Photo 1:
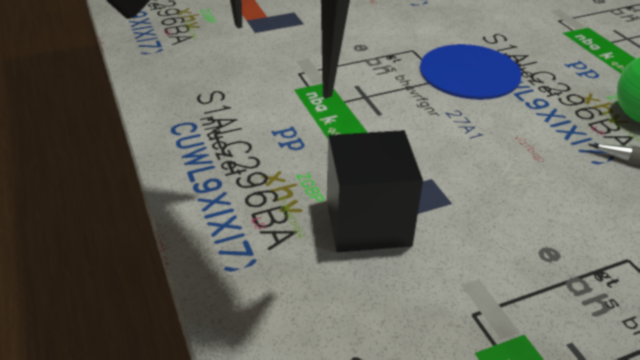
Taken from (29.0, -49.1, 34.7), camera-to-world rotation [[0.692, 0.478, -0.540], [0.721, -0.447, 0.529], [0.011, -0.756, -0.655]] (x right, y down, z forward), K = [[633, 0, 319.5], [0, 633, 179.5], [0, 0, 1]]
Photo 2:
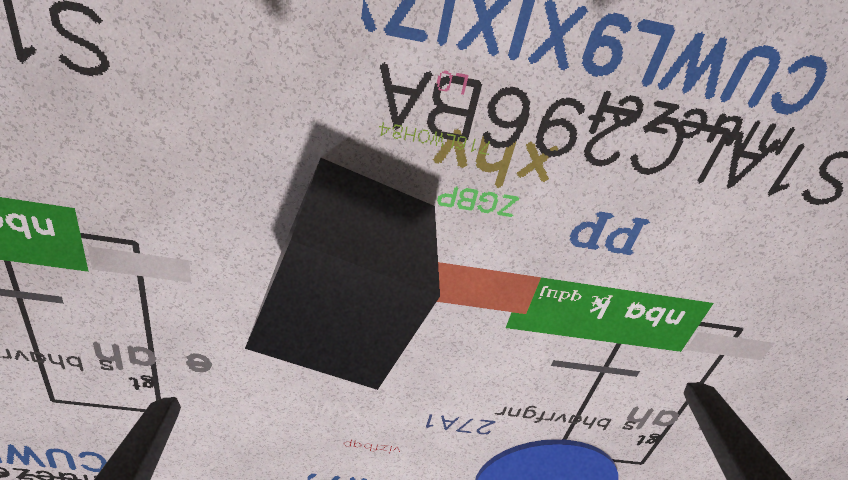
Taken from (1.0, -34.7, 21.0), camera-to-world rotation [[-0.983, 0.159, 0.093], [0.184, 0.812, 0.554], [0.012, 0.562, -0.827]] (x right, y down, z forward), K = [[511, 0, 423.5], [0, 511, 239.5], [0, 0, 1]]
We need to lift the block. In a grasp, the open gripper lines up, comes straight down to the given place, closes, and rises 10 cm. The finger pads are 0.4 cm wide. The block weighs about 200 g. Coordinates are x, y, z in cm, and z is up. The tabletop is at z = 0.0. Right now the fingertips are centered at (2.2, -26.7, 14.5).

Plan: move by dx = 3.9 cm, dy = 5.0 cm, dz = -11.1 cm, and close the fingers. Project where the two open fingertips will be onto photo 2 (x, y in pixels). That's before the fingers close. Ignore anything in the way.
(243, 276) and (469, 269)

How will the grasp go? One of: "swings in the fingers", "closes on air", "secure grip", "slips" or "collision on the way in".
secure grip
